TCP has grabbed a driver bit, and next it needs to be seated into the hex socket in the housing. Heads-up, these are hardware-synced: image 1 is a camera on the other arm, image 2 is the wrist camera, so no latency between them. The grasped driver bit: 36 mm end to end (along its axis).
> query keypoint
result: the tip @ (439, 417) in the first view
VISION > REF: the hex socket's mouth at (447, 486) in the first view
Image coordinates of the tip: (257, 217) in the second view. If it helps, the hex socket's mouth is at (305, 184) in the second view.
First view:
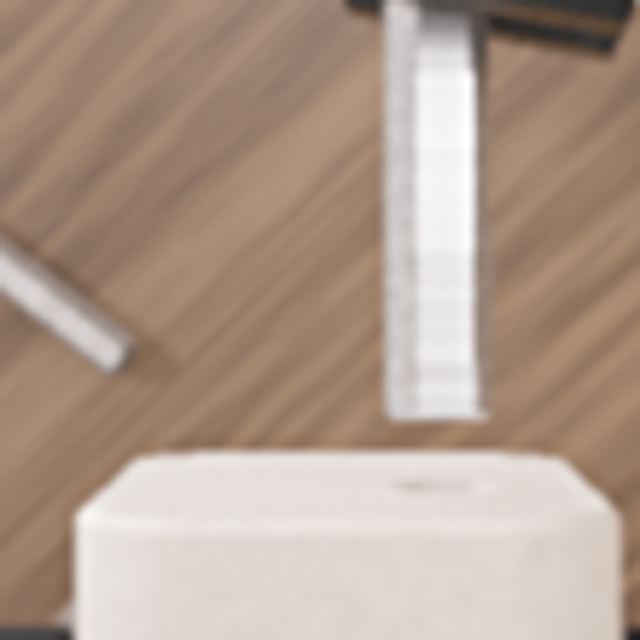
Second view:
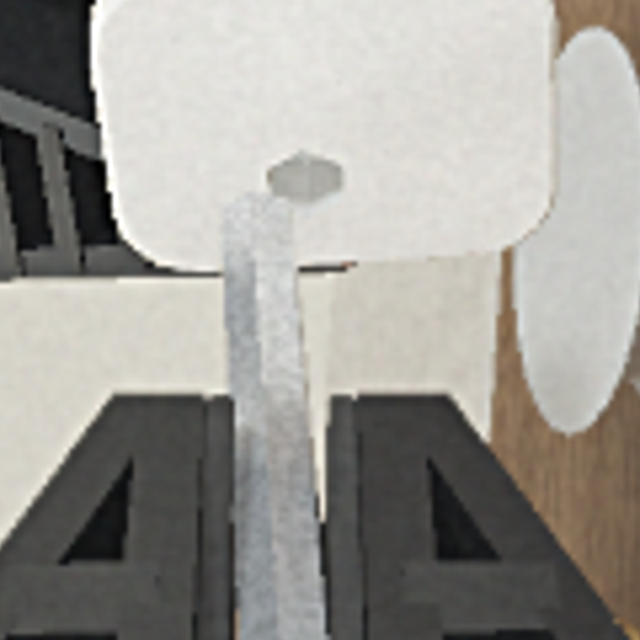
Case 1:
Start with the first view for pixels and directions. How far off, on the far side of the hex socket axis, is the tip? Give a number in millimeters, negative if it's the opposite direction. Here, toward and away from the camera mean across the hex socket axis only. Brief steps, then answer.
The first view: tip at (439, 417), hex socket at (447, 486)
The second view: tip at (257, 217), hex socket at (305, 184)
Let g be the gap along the axis, d the offset away from the first view's camera, and s the offset to the right in the first view
s ≈ -0.3 mm
In the first view it looks 3.1 mm out along the axis: 0.99 g + 0.11 d = 3.1
In the second view it looks -3.1 mm across the axis (right is positive): 1.0 d + 0.01 s = -3.1
Solving: g = 3.5 mm, d = -3.1 mm
So: -3.1

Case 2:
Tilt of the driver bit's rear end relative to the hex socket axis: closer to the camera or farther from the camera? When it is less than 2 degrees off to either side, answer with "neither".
farther
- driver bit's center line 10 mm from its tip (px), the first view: (438, 203)
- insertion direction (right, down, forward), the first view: [0.00, 0.99, -0.12]
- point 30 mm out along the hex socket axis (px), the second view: (311, 557)
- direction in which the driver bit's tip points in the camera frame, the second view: [-0.07, -0.47, 0.88]
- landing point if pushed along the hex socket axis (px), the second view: (257, 182)
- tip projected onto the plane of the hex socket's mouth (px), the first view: (440, 494)
